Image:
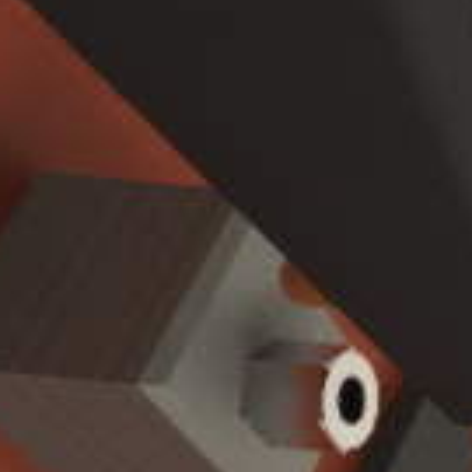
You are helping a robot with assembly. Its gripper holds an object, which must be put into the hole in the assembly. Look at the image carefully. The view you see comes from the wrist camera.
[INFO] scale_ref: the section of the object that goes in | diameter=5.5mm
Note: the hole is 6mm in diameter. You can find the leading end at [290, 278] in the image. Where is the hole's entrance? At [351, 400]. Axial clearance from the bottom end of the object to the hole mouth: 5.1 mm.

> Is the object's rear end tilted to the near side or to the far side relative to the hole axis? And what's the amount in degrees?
0 degrees
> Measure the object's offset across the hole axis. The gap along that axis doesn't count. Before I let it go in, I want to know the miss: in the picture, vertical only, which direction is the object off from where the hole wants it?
Up
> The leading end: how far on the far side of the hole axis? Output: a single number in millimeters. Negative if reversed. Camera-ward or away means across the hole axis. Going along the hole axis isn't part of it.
-20
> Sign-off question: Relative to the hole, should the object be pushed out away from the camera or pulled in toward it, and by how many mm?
Out away from the camera, 20 mm
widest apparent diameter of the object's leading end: 39 px
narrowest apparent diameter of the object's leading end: 23 px
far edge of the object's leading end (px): [301, 280]
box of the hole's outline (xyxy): [337, 375, 365, 425]
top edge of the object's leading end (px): [290, 258]
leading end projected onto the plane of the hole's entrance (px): [242, 273]
